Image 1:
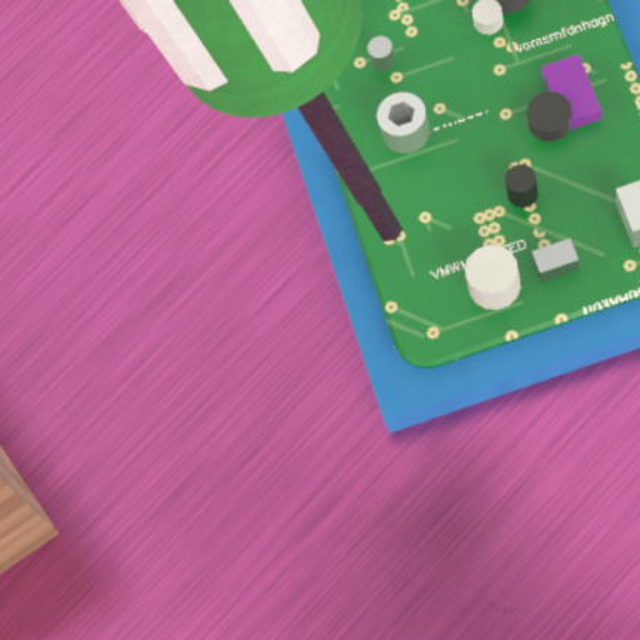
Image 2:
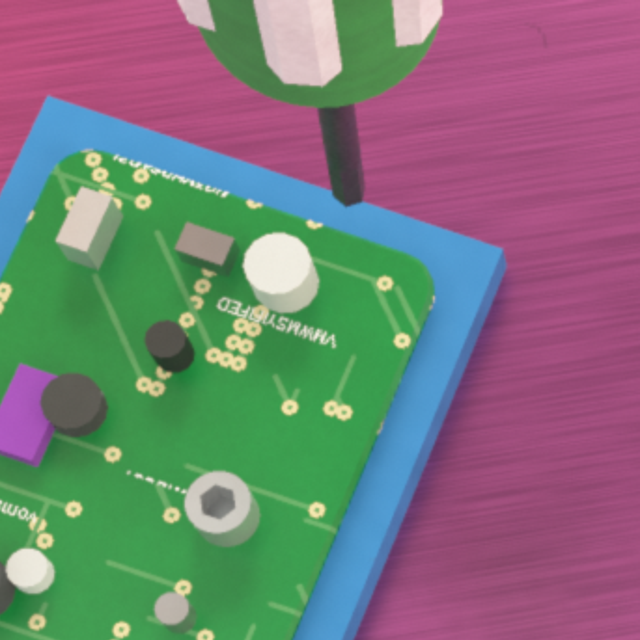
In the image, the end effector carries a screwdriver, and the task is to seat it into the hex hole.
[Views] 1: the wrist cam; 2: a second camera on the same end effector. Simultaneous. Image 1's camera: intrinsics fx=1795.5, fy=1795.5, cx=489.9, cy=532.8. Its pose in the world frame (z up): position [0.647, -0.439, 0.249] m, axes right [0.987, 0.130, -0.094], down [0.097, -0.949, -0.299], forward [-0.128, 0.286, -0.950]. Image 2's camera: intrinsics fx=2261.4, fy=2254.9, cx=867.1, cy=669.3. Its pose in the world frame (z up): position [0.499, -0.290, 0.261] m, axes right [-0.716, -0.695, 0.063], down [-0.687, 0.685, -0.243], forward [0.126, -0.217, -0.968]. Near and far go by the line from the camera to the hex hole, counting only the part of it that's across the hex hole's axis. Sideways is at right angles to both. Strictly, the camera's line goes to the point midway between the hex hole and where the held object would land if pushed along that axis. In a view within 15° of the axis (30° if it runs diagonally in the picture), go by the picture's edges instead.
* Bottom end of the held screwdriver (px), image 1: [390, 231]
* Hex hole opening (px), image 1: [401, 113]
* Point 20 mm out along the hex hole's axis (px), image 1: [380, 37]
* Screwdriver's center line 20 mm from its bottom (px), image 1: [343, 154]
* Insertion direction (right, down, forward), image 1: [0.09, 0.30, 0.95]
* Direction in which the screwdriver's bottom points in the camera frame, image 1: [0.23, 0.30, 0.93]
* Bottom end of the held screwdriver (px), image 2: [349, 192]
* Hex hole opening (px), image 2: [217, 502]
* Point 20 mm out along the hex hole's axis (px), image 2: [175, 440]
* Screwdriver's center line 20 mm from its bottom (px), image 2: [337, 115]
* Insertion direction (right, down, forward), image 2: [-0.06, 0.24, 0.97]
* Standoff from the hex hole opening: 24 mm
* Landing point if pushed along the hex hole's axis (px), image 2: [382, 285]
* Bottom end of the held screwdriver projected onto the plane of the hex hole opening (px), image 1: [415, 307]
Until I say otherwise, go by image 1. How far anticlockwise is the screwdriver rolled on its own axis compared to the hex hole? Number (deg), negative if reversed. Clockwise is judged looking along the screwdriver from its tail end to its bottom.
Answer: -19
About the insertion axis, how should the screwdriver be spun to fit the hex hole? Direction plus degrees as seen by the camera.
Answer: CCW 19°
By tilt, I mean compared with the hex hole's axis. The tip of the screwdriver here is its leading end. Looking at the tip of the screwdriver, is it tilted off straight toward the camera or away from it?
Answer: Toward
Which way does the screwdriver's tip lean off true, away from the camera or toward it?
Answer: Toward
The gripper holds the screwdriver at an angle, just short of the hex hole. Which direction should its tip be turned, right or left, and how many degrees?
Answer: Left, 7 degrees
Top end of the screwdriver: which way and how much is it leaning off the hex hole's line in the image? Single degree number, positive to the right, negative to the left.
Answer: -7°
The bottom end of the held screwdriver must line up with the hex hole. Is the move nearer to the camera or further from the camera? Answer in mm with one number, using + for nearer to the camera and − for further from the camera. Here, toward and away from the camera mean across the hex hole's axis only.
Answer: -31
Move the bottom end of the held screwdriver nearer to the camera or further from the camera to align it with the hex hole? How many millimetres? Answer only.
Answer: Further, 31 mm
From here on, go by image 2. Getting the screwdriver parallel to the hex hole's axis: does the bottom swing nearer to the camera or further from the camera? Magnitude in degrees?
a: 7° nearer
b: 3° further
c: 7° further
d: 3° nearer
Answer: a
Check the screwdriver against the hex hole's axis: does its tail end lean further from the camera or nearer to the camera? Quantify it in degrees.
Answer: Nearer, 7°
